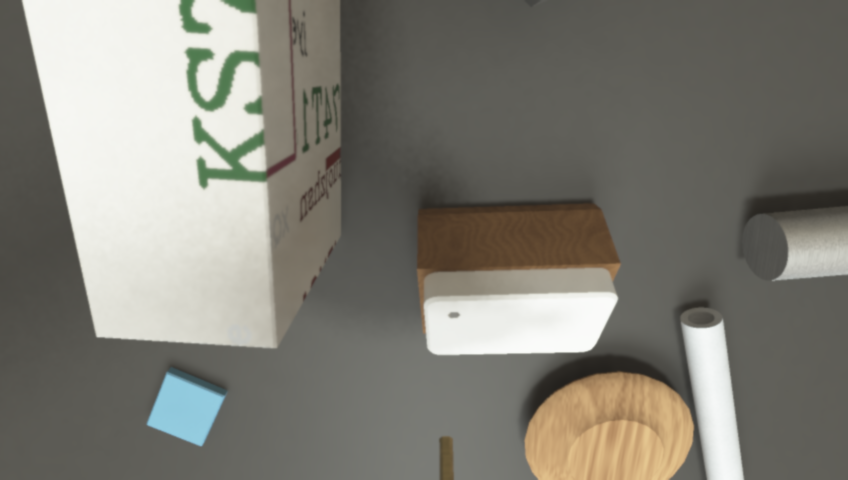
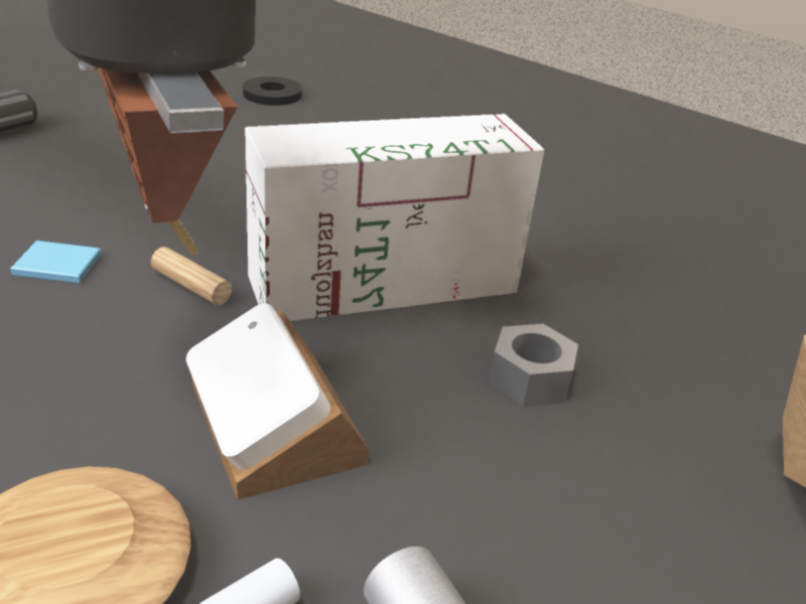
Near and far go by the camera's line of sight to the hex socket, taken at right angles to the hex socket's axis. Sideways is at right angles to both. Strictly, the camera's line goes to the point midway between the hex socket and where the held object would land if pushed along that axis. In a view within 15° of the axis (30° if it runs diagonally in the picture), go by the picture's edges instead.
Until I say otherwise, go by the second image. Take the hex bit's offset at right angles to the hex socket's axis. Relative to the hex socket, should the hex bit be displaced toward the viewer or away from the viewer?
Toward the viewer
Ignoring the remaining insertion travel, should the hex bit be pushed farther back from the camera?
No.
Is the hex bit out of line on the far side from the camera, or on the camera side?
On the far side from the camera, 3.8 mm.
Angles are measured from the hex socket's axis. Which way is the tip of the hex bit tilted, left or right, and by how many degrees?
Left, 3 degrees
